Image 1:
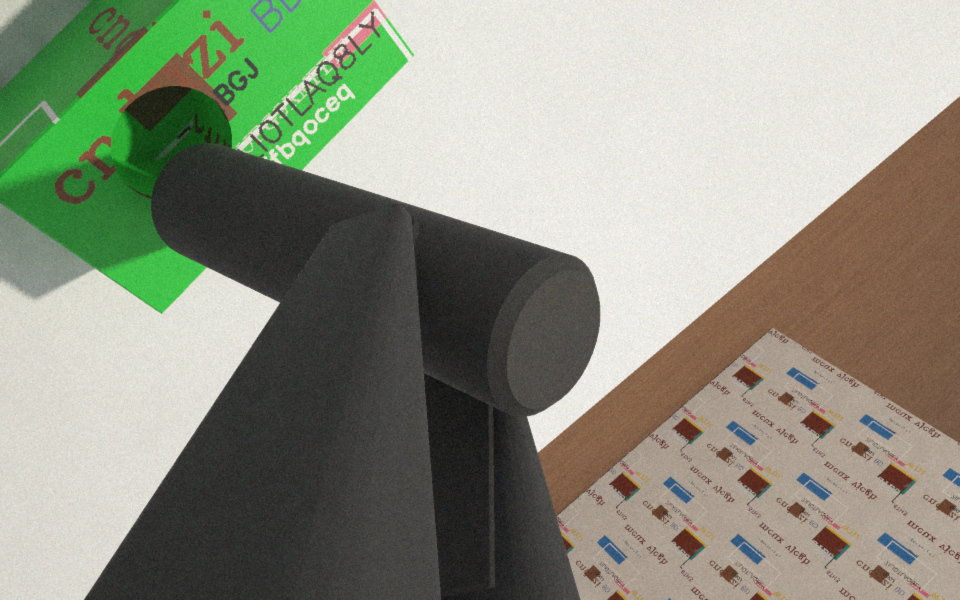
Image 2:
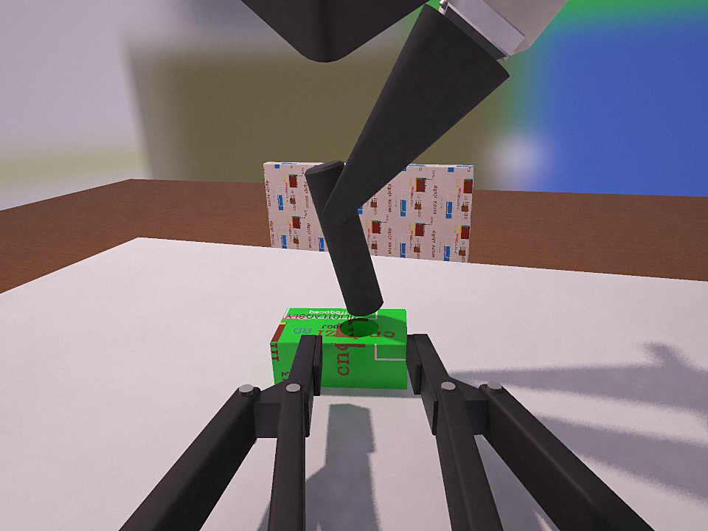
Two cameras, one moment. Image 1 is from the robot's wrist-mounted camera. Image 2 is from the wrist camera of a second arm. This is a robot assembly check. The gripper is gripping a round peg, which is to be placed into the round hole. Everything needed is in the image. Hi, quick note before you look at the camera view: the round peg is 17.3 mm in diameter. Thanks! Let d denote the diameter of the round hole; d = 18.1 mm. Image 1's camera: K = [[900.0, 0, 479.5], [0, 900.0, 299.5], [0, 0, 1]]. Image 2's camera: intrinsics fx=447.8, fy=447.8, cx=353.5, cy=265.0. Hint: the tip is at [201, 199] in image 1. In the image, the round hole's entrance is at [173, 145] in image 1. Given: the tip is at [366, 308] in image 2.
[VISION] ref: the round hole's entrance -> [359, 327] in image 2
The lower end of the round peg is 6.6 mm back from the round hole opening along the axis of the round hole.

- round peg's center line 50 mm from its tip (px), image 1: [431, 291]
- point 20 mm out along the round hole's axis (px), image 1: [223, 197]
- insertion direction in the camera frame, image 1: [-0.56, -0.47, 0.68]
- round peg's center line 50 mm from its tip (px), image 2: [335, 206]
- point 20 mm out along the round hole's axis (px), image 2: [357, 287]
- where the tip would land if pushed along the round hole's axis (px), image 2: [366, 321]
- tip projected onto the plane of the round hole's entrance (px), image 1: [186, 183]
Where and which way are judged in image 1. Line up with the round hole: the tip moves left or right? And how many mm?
left, 0.7 mm
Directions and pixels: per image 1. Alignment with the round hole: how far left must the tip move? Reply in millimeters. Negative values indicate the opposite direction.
+0.7
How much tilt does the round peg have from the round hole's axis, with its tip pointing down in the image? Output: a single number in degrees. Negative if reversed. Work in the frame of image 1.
+7.5
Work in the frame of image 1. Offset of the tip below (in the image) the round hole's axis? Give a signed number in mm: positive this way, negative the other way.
+6.5
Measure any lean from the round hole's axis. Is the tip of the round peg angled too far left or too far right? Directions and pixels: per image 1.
Too far left
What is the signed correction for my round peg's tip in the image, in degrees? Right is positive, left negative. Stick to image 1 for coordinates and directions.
11.9°
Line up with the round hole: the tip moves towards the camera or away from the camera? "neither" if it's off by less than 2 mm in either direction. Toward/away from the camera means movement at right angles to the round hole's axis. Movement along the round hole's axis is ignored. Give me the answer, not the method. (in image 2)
towards
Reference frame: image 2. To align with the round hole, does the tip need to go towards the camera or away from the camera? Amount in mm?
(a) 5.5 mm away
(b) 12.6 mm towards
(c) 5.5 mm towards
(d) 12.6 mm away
c
